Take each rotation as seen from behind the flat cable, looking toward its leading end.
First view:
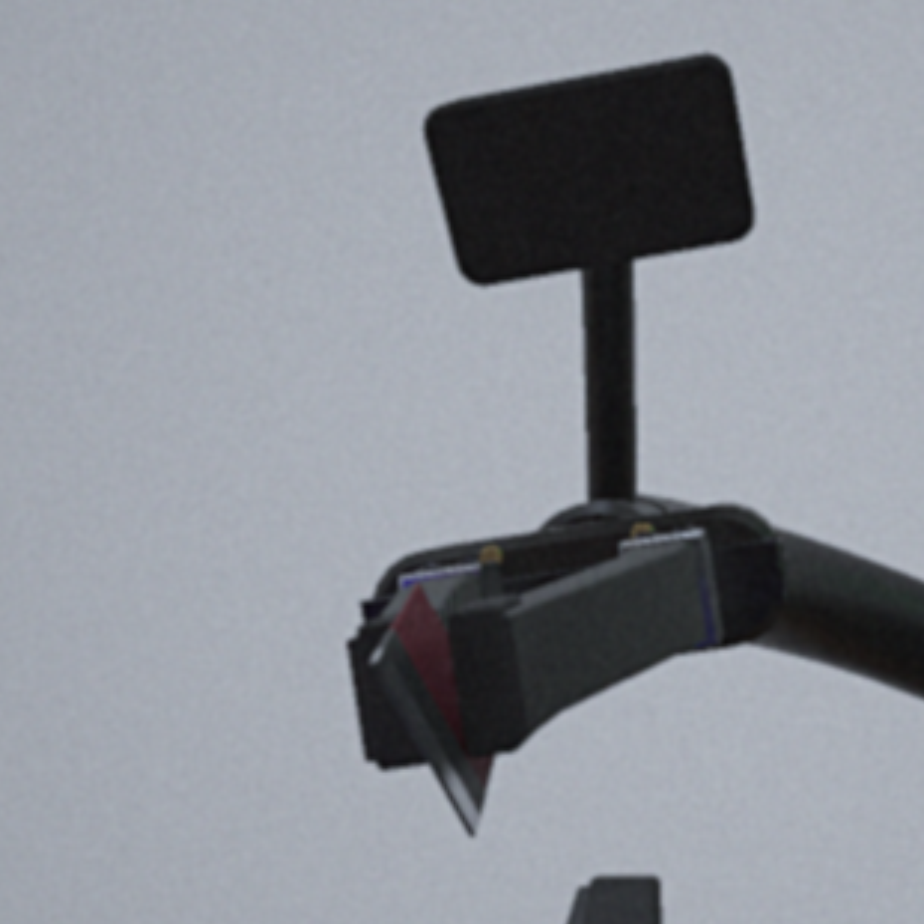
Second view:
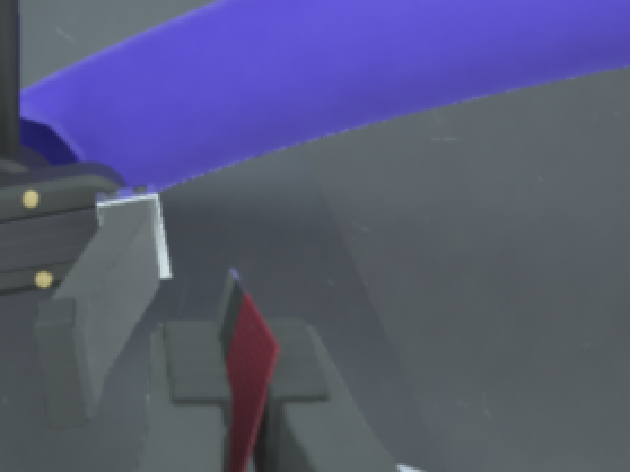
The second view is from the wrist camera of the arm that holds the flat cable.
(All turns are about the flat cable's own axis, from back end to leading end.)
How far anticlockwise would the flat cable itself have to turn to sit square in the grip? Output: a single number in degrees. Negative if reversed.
+15
